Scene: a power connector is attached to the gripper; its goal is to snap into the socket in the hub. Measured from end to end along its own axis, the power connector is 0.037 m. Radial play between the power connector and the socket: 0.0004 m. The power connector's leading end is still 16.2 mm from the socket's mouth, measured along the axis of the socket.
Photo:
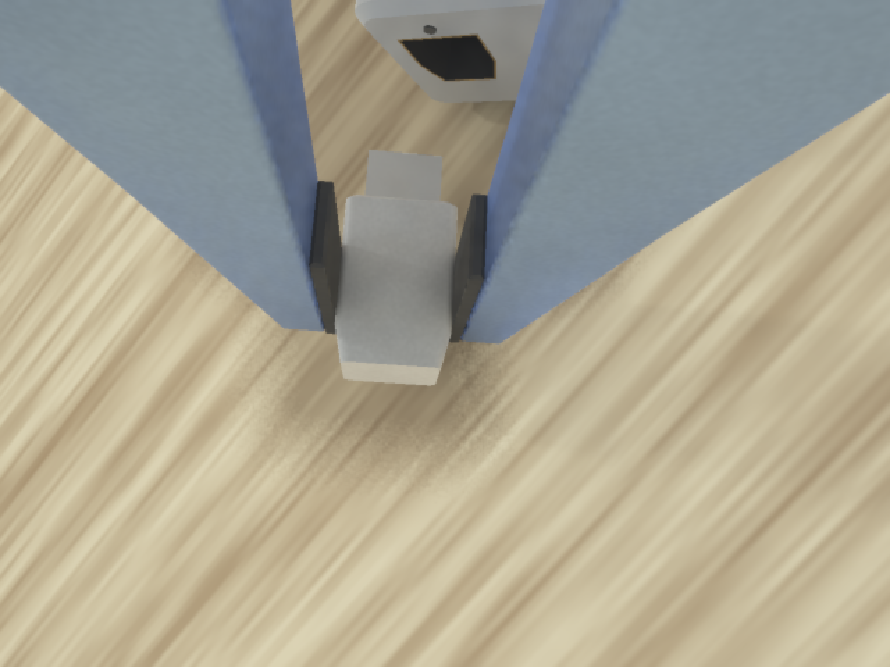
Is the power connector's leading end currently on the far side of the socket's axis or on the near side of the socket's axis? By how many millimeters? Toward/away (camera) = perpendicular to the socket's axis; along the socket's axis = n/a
Far side, 11 mm
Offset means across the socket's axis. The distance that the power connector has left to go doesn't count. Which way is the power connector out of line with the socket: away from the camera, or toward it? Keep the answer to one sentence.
It is out of line away from the camera.
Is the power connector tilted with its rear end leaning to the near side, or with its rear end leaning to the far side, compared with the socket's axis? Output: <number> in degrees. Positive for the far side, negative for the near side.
-10
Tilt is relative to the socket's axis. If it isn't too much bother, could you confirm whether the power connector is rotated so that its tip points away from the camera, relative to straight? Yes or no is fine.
Yes
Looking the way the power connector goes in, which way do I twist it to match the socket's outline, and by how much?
Counterclockwise, 27°
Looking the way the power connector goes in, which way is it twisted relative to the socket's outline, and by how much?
Clockwise, 27°
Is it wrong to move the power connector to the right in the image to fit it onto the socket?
No
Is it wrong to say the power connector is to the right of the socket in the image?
Yes
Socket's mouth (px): (454, 59)
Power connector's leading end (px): (404, 170)
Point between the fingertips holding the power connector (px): (395, 304)
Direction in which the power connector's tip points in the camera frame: [0.05, -0.96, 0.27]
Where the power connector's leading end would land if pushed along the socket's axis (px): (417, 82)
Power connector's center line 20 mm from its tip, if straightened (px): (387, 282)
